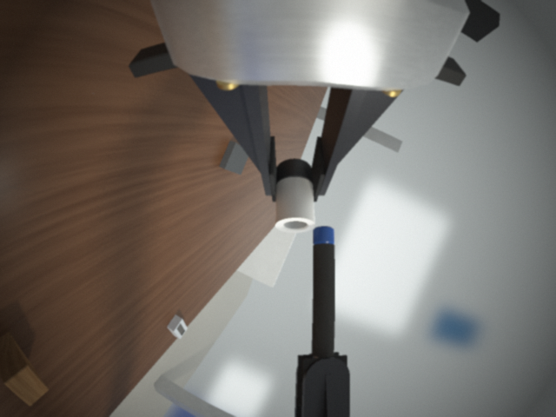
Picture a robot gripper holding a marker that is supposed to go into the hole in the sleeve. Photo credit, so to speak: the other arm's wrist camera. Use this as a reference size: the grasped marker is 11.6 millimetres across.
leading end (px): [323, 228]

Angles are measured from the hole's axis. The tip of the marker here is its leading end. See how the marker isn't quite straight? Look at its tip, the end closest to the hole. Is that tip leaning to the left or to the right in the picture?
Right
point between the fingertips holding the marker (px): [321, 355]
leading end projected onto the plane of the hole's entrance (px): [323, 227]

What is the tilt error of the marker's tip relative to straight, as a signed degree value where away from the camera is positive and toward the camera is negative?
-6°

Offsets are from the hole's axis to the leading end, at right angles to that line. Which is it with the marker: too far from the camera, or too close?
Too far from the camera, 4 mm.
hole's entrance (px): [295, 226]
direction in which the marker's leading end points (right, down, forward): [0.02, -0.95, 0.32]
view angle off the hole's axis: 68°
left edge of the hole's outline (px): [283, 226]
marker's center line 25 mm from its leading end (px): [324, 275]
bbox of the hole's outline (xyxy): [283, 221, 307, 230]

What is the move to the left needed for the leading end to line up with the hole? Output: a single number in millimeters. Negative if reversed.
15

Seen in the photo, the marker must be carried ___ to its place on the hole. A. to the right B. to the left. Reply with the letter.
B
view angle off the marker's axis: 75°
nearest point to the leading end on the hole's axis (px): [295, 227]
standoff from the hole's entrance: 1 mm
